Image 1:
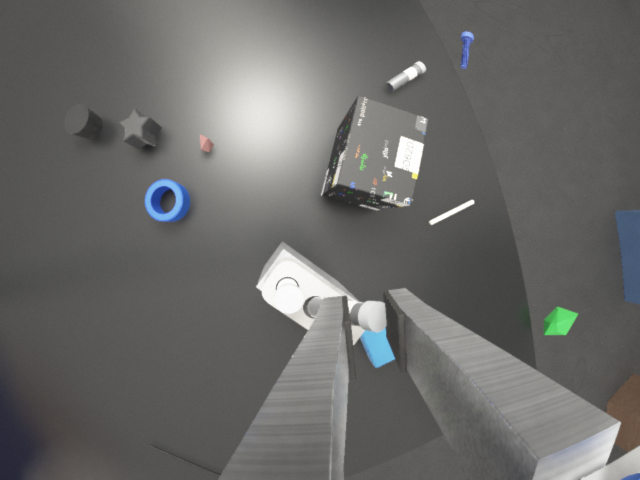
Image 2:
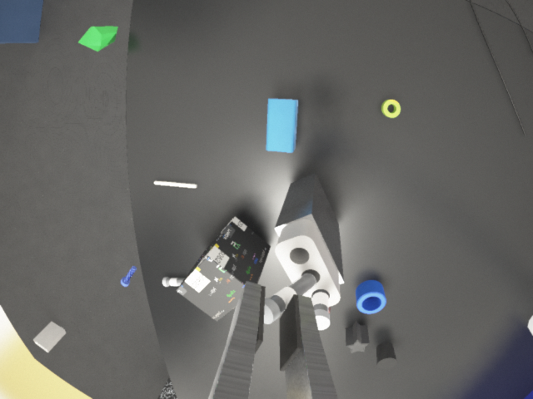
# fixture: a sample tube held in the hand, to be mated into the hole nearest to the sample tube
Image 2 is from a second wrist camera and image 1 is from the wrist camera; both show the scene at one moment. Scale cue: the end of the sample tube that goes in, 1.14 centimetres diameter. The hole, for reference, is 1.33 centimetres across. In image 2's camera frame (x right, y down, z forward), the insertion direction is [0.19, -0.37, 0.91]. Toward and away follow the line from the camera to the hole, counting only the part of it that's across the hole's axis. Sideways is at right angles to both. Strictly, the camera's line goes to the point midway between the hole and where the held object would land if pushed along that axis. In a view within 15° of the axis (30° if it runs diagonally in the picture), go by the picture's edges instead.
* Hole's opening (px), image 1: (314, 307)
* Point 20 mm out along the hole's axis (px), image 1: (318, 316)
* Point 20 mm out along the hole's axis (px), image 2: (308, 296)
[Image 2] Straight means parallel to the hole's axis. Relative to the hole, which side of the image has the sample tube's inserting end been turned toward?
Right
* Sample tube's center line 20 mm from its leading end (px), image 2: (293, 292)
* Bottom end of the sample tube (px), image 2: (309, 280)
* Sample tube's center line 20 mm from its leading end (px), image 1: (338, 310)
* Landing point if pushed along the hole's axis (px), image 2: (310, 277)
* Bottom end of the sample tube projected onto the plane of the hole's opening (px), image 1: (314, 306)
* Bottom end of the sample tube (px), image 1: (315, 307)
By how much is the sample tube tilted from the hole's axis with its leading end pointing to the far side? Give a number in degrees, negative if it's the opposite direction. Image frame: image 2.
8
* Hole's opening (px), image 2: (310, 277)
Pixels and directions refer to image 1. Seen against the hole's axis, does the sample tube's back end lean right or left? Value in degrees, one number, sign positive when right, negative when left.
29
